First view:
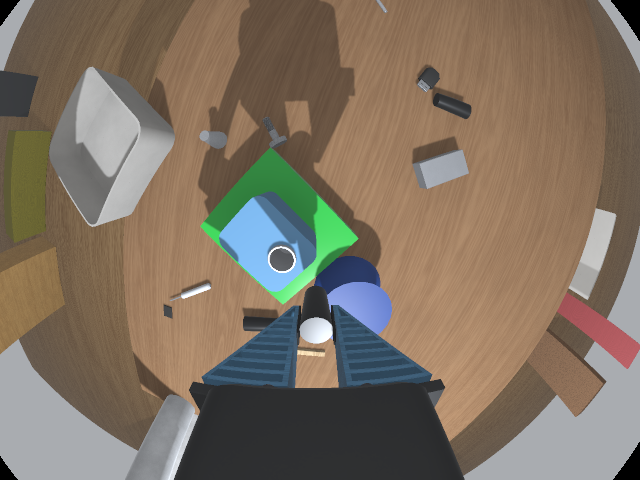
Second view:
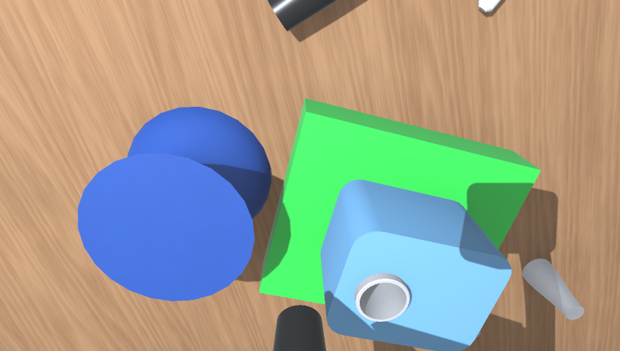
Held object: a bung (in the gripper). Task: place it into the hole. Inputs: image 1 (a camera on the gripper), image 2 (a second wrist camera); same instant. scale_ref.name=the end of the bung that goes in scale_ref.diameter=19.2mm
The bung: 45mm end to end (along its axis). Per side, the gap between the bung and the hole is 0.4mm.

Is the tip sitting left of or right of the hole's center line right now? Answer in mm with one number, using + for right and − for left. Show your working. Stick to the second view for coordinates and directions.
Tip at (299,322), hole at (383,301)
Gap along the axis ≈ 16.2 mm
Pushed straight in, it lands at (299,293)
Its miss has a component of 81.6 px left
Scale that way ≈ 2.38 px/mm
Offset = 81.6 / 2.38 = 34.3 mm
Answer: -34.3
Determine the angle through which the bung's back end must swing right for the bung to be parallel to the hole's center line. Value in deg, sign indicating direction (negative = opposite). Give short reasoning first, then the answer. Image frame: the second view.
Tip at (299,322)
10 mm back along its center line: (299,344)
If it were straight, that would be at (299,344)
The difference has a component of 0.0 px right
At about 2.83 px/mm, that's 0.0 / 2.83 = 0.0 mm
Its back end leans asin(0.0 / 10) = 0° that way
Answer: 0
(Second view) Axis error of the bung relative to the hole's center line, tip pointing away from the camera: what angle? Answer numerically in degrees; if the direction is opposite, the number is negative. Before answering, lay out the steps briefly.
If it were straight, the bung would be seen about 45° from end-on
It's seen about 45° from end-on
Its back end leans 45 - 45 = 0°
Answer: 0
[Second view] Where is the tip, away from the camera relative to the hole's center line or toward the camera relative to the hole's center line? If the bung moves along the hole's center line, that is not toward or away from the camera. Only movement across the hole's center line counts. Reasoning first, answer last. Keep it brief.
The second view: tip at (299,322), hole at (383,301)
The first view: tip at (315,295), hole at (281,260)
Let g be the gap along the axis, d the offset away from the second view's camera, and s the offset to the right in the second view
s ≈ -34.3 mm
In the second view it looks -0.1 mm out along the axis: 0.69 g + 0.72 d + 0.1 s = -0.1
In the first view it looks 16.9 mm out along the axis: 0.37 g - 0.93 d - 0.03 s = 16.9
Solving: g = 16.0 mm, d = -10.7 mm
Answer: toward
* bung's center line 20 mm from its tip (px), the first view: (315,309)
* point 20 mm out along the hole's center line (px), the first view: (278,269)
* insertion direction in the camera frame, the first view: [-0.01, -0.28, 0.96]
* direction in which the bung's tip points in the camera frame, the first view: [-0.01, -0.28, 0.96]
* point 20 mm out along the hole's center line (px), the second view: (393,339)
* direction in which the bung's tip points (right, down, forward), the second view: [-0.04, -0.40, 0.91]
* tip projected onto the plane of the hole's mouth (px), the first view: (315,286)
